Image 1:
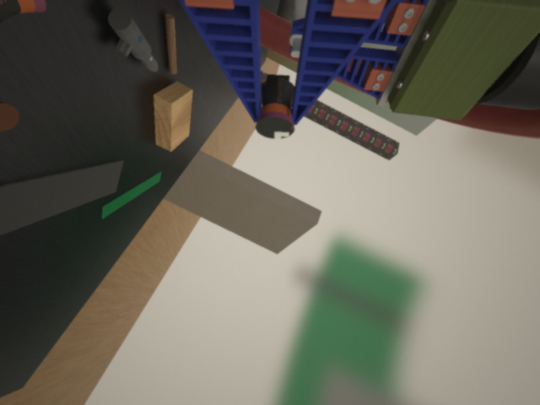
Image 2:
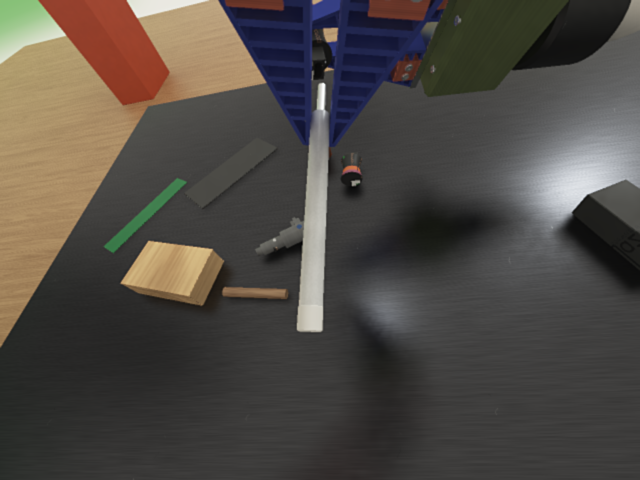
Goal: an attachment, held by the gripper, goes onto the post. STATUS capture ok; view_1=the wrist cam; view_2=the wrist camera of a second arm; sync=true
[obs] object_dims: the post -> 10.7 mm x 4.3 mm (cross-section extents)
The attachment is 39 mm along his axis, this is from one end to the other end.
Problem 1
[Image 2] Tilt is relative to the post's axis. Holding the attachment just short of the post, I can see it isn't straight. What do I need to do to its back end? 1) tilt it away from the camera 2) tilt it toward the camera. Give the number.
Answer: 1
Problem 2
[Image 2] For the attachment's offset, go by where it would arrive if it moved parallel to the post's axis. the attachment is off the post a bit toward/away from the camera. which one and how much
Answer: away, 11.8 mm
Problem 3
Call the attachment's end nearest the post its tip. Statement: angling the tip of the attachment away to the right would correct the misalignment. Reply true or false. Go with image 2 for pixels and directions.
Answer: false
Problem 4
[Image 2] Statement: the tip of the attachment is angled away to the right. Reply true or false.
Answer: true
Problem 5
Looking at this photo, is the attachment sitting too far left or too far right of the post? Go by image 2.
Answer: It's sitting too far left.
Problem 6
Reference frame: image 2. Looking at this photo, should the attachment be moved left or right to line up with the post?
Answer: It should be moved right.
